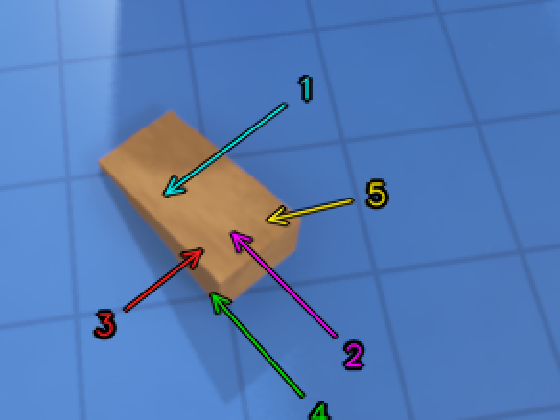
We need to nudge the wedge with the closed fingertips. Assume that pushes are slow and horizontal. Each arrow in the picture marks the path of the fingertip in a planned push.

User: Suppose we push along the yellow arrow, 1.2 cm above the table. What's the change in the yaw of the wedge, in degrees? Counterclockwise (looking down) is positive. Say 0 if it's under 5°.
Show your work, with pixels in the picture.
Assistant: The push goes from (350, 200) to (269, 219).
In the picture, it goes mostly left.
The center of mass is at (209, 213). Projected to the push's height, it's at (209, 206).
The push's line passes below the center of mass.
Pushing left, below the center of mass, turns it clockwise.
Answer: -11
